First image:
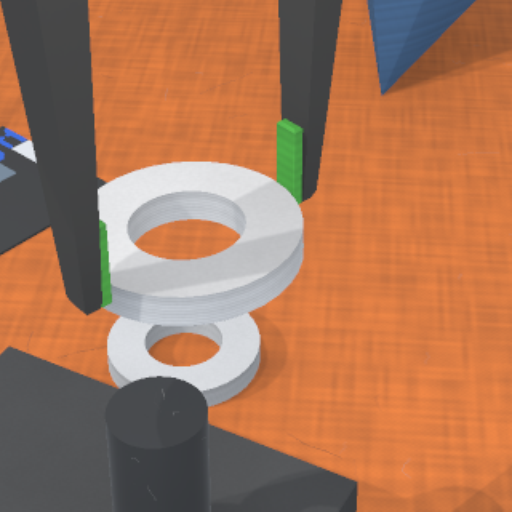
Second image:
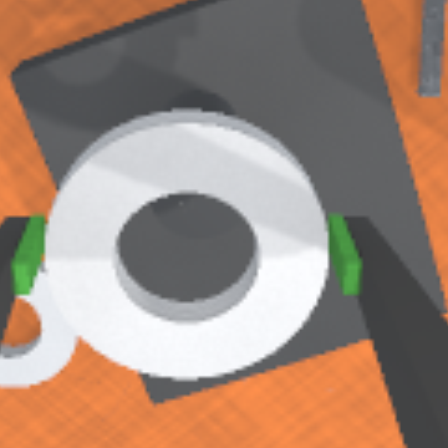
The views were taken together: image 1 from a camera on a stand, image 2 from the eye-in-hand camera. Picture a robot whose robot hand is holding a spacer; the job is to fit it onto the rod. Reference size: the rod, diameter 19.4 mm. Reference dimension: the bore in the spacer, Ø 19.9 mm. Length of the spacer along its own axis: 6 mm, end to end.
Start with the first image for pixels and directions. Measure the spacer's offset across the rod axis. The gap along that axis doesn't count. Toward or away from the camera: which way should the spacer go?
Away from the camera

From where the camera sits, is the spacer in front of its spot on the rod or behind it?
in front

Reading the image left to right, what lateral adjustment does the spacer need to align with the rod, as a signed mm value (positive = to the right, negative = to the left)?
-7.0 mm
